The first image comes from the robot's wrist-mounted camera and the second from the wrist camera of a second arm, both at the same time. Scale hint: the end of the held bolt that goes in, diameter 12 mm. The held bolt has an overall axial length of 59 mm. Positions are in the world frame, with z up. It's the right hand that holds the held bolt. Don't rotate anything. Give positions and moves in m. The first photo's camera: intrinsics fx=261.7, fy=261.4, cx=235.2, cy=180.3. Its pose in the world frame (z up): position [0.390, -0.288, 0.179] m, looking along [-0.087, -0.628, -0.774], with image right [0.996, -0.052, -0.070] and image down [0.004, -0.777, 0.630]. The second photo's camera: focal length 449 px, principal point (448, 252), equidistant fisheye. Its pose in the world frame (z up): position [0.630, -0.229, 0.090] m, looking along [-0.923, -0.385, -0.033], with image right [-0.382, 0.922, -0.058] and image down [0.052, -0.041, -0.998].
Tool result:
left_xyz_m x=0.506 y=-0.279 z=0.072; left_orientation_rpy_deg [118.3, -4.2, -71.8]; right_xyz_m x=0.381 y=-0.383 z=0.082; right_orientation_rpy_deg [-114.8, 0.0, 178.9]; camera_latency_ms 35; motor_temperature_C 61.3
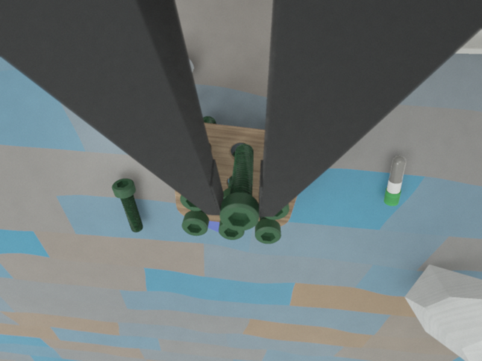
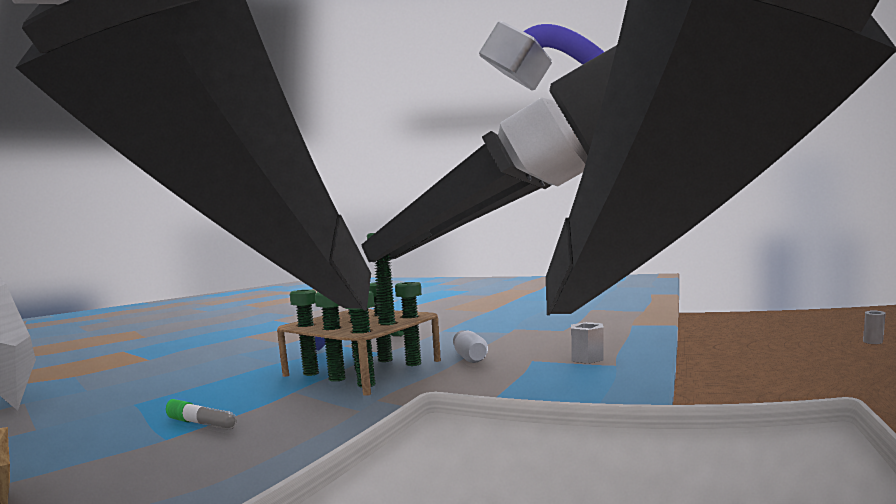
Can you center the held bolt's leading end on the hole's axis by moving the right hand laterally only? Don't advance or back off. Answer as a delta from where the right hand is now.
x=-0.003 y=-0.001 z=0.000
